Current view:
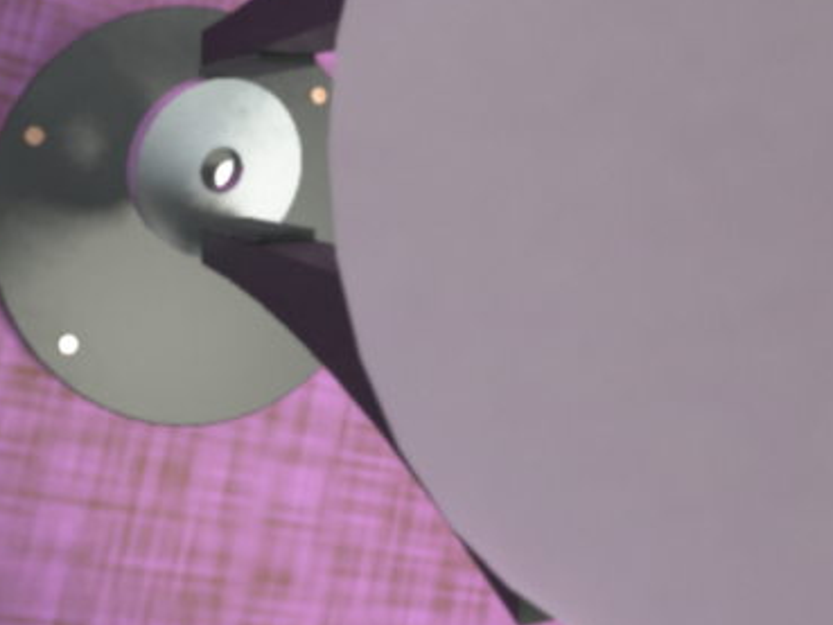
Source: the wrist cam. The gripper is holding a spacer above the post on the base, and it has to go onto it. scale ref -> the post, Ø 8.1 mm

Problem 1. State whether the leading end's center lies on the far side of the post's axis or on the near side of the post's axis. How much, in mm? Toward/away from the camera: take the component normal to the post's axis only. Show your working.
Leading end at [210, 165], post at [232, 178]
Gap along the axis ≈ 31.0 mm
Pushed straight on, it lands at [164, 172]
Its miss has a component of 66.8 px to the near side
Scale that way ≈ 3.86 px/mm
Offset = 66.8 / 3.86 = 17.3 mm
Answer: near side, 17.3 mm

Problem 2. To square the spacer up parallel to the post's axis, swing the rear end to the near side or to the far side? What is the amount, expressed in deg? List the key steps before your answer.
Leading end at [210, 165]
10 mm back along its center line: [233, 175]
If it were straight, that would be at [229, 162]
The difference has a component of 3.2 px to the far side
At about 4.73 px/mm, that's 3.2 / 4.73 = 0.7 mm
Its rear end leans asin(0.7 / 10) = 4° that way, so its leading end points to the near side
Answer: near side, 4°

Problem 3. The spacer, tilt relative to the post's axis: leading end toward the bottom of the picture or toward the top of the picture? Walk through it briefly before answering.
Leading end at [210, 165]
10 mm back along its center line: [233, 175]
If it were straight, that would be at [229, 162]
The difference has a component of 13.2 px toward the bottom of the picture
At about 5.12 px/mm, that's 13.2 / 5.12 = 2.6 mm
Its rear end leans asin(2.6 / 10) = 15° that way, so its leading end points toward the top of the picture
Answer: up

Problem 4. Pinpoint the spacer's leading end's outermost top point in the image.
[210, 76]

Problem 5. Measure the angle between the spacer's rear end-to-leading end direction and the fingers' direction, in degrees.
12°

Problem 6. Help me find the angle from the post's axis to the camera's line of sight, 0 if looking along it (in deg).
23°

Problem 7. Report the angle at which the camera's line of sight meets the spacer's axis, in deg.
29°

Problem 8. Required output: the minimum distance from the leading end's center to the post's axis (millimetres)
17.6 mm
